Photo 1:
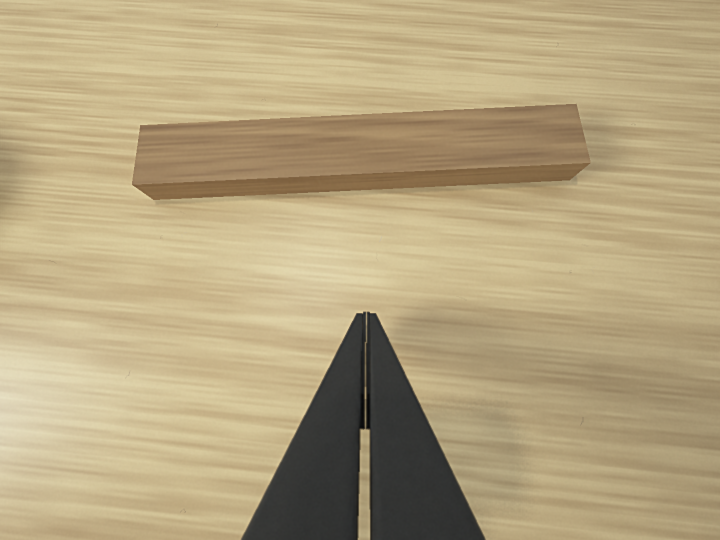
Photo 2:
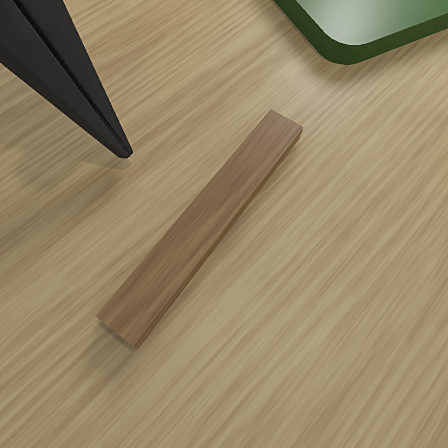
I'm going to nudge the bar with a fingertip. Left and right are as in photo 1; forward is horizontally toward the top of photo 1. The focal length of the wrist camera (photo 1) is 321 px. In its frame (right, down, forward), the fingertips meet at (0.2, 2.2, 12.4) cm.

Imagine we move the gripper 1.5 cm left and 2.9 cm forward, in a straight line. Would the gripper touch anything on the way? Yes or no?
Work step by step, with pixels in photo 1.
Path of the gripper's tip: (366, 326) to (328, 254)
Height above the table: 1.0 cm to 1.0 cm
Nothing is in the way.
Answer: No
